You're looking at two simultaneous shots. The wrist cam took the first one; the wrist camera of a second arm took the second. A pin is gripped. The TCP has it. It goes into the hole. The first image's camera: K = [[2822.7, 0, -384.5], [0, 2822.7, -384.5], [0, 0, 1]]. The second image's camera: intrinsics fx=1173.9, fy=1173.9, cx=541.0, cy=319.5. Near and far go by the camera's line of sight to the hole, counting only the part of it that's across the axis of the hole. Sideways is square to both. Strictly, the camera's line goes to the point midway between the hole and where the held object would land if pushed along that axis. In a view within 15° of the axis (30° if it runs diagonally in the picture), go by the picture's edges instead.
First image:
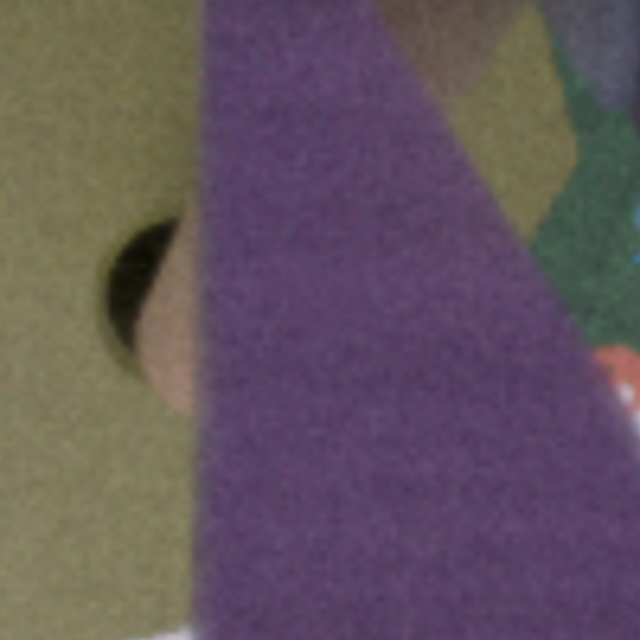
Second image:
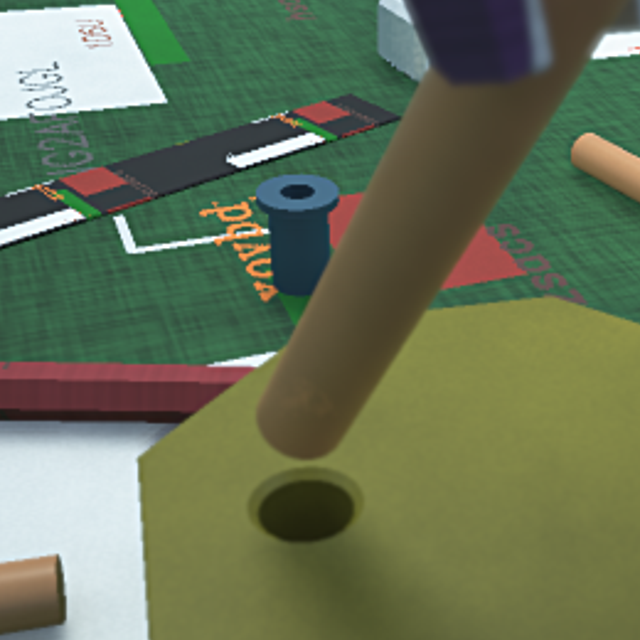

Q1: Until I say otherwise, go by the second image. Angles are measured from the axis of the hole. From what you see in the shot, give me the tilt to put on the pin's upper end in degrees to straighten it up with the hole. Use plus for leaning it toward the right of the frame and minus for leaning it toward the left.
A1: -16.7°
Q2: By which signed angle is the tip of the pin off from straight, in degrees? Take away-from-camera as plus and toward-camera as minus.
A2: +25.3°
